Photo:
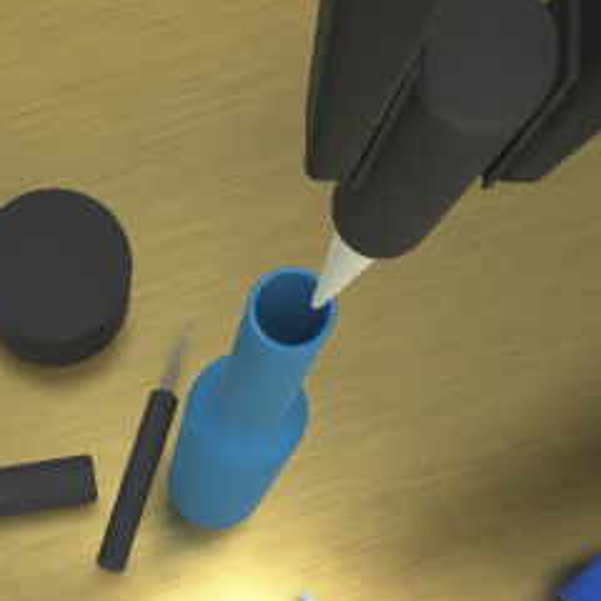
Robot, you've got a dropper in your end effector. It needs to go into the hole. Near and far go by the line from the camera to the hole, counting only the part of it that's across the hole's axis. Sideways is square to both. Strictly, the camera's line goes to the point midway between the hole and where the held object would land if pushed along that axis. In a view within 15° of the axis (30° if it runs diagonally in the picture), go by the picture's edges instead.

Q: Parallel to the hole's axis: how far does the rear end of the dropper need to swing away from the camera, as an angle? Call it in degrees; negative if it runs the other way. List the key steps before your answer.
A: Tip at (316, 302)
50 mm back along its center line: (386, 201)
If it were straight, that would be at (395, 142)
The difference has a component of 53.4 px nearer to the camera
At about 6.05 px/mm, that's 53.4 / 6.05 = 8.8 mm
Its rear end leans asin(8.8 / 50) = 10° that way, so its tip points further from the camera
Answer: 10
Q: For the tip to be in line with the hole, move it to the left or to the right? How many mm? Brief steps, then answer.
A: Tip at (316, 302), hole at (292, 309)
Gap along the axis ≈ 7.3 mm
Pushed straight in, it lands at (308, 319)
Its miss has a component of 19.2 px to the right
Scale that way ≈ 4.47 px/mm
Offset = 19.2 / 4.47 = 4.3 mm
Answer: 4.3 mm left
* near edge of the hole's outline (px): (276, 342)
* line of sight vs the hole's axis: 29 degrees
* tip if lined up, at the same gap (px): (299, 292)
